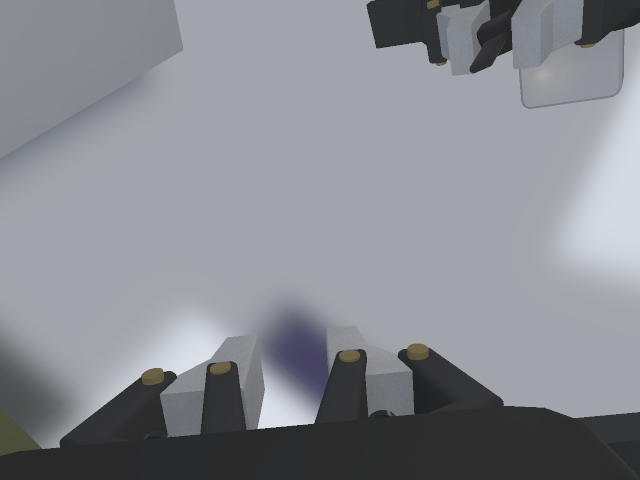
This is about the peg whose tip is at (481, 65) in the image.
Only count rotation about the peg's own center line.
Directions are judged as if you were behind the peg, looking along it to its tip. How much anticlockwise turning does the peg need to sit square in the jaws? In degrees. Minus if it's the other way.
18

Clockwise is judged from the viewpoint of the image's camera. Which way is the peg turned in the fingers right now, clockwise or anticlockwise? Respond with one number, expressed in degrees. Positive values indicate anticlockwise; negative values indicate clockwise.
18
